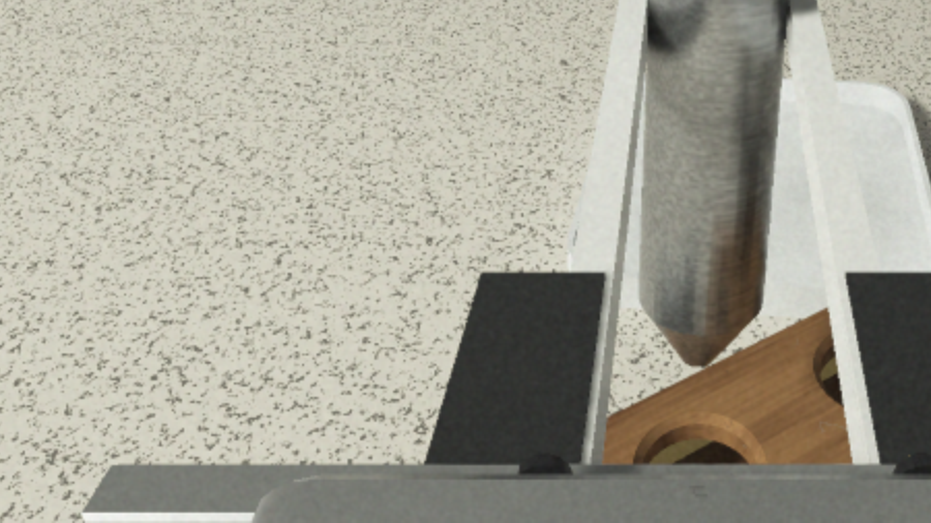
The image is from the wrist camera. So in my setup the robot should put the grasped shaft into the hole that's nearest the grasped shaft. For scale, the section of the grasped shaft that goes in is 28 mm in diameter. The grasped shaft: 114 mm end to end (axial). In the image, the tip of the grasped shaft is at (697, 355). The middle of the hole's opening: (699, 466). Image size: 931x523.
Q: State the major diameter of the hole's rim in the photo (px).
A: 118 px
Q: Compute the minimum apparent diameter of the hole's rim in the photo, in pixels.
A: 100 px
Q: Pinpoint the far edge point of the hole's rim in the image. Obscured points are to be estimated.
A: (700, 418)
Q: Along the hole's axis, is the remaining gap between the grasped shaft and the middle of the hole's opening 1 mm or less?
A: no
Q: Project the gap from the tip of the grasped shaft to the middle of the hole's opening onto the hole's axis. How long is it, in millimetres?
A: 34.0 mm
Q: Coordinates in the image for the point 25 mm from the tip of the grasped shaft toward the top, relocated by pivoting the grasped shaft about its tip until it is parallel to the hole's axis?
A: (698, 267)
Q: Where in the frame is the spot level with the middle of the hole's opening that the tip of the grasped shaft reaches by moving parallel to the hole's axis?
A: (695, 463)
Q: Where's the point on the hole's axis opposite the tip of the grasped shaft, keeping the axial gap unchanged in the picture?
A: (701, 358)
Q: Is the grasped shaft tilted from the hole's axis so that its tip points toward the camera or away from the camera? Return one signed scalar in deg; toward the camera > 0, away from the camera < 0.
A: 5
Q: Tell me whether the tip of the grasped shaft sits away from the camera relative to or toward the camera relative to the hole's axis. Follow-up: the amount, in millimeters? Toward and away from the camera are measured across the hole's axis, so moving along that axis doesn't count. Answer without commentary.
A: away, 0.7 mm
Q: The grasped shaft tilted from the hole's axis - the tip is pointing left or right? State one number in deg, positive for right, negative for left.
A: -2
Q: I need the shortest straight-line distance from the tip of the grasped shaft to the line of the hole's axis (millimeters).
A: 1.2 mm
